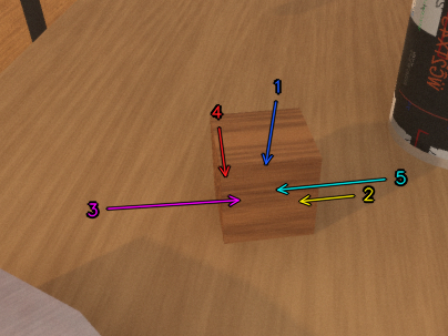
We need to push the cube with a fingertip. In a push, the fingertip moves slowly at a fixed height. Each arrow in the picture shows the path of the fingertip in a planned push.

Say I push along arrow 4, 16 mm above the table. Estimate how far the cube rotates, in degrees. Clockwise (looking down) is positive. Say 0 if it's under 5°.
-22

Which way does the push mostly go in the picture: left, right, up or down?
down

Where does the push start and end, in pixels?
From [219, 127] to [225, 175]
